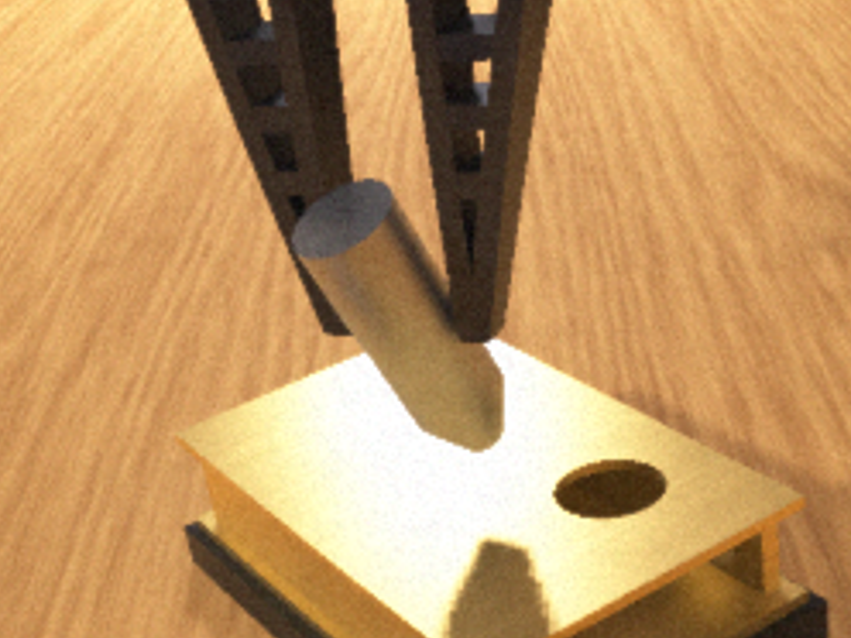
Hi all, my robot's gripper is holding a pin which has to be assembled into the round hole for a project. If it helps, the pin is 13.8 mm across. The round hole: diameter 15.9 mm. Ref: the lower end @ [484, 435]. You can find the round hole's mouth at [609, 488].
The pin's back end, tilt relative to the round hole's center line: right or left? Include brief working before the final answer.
Lower end at [484, 435]
30 mm back along its center line: [385, 286]
If it were straight, that would be at [456, 234]
The difference has a component of 72.9 px left
At about 7.76 px/mm, that's 72.9 / 7.76 = 9.4 mm
Its back end leans asin(9.4 / 30) = 18° that way, so its lower end points right
=> Left

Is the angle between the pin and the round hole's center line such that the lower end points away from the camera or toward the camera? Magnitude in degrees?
Away, 16 degrees

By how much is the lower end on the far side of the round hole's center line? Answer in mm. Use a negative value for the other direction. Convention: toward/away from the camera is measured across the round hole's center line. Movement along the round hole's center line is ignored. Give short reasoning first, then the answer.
Lower end at [484, 435], round hole at [609, 488]
Gap along the axis ≈ 7.3 mm
Pushed straight in, it lands at [490, 480]
Its miss has a component of 22.9 px away from the camera
Scale that way ≈ 3.65 px/mm
Offset = 22.9 / 3.65 = 6.3 mm
=> 6.3

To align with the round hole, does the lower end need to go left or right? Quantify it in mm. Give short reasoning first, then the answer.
Lower end at [484, 435], round hole at [609, 488]
Gap along the axis ≈ 7.3 mm
Pushed straight in, it lands at [490, 480]
Its miss has a component of 117.1 px left
Scale that way ≈ 7.16 px/mm
Offset = 117.1 / 7.16 = 16.4 mm
=> Right, 16.4 mm

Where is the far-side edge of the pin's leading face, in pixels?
[480, 420]

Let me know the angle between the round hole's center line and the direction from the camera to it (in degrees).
59 degrees

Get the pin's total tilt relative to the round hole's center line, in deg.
24 degrees
